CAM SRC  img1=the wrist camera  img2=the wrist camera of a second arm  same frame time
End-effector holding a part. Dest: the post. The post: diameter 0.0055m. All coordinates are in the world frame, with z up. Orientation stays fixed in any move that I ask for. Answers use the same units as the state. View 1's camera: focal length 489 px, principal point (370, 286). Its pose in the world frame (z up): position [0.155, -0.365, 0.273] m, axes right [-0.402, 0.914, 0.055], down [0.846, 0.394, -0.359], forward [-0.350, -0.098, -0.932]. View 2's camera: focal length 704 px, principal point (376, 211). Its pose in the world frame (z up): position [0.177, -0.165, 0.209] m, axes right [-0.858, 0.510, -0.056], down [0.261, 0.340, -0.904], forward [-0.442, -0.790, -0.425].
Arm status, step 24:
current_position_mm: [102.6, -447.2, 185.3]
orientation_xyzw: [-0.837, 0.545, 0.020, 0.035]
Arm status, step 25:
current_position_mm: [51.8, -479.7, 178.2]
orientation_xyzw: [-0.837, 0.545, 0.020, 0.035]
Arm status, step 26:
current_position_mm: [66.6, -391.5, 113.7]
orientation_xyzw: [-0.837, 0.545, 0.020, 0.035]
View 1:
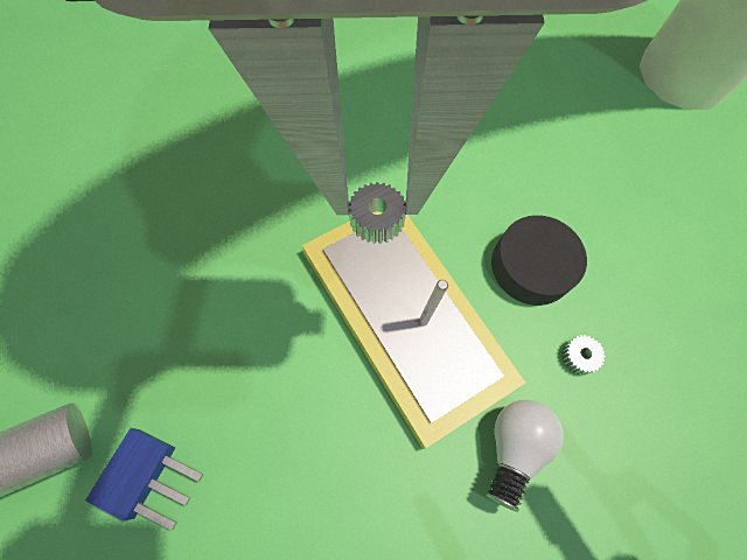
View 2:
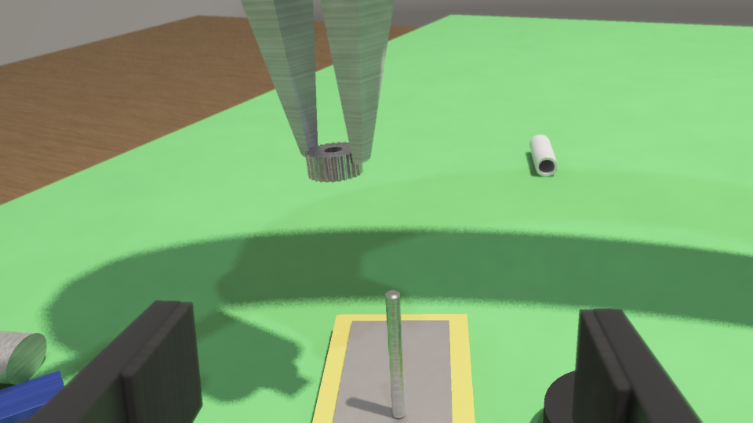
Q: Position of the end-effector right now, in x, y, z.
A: [66.6, -391.5, 113.7]
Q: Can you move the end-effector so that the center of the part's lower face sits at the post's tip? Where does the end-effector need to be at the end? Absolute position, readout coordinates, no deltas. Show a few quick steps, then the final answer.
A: Now at [66.6, -391.5, 113.7]
Move by [-2.4, 33.8, -37.4]
x: 66.6 - 2.4 = 64.2
y: -391.5 + 33.8 = -357.7
z: 113.7 - 37.4 = 76.3
Answer: [64.2, -357.7, 76.3]
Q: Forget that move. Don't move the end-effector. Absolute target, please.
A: [66.6, -391.5, 113.7]
